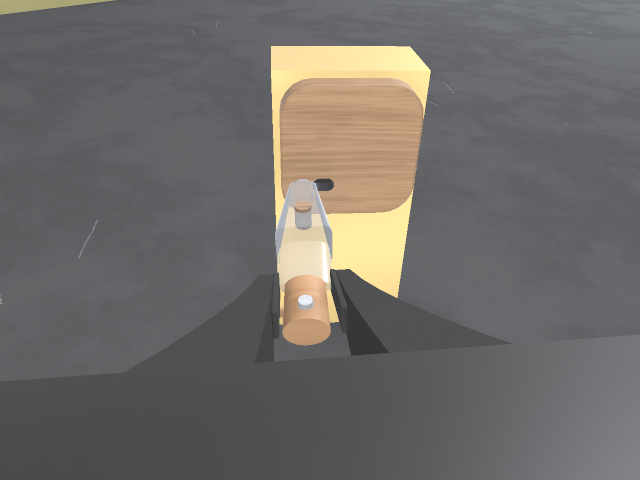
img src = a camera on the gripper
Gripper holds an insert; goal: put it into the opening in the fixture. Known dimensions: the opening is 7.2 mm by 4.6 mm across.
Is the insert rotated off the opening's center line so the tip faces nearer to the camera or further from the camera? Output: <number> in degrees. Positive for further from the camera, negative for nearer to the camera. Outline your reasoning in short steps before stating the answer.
If it were straight, the insert would be seen about 29° from end-on
It's seen about 30° from end-on
Its rear end leans 30 - 29 = 1° further from the camera, so its tip points nearer to the camera
Answer: -1
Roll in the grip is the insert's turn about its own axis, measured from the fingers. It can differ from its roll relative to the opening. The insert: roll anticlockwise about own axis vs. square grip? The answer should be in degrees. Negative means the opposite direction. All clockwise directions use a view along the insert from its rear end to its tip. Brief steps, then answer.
Across its tip, its midline runs from (296, 183) to (308, 182)
Square in the fingers, that would run from (296, 183) to (308, 182)
So it's rolled about 0°
Answer: 0
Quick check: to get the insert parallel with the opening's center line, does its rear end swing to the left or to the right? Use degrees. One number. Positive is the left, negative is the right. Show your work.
Tip at (302, 182)
50 mm back along its center line: (305, 278)
If it were straight, that would be at (311, 275)
The difference has a component of 7.2 px to the left
At about 3.87 px/mm, that's 7.2 / 3.87 = 1.9 mm
Its rear end leans asin(1.9 / 50) = 2° that way, so its tip points to the right
Answer: -2
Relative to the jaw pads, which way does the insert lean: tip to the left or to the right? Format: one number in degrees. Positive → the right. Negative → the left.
2
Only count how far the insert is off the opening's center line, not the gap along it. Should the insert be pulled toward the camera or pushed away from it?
pushed
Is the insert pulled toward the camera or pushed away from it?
pulled
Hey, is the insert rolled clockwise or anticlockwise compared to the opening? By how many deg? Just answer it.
Anticlockwise, 2°
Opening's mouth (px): (323, 184)
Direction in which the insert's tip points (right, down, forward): [-0.04, -0.59, 0.80]
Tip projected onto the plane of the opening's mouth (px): (301, 175)
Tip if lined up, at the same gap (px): (324, 192)
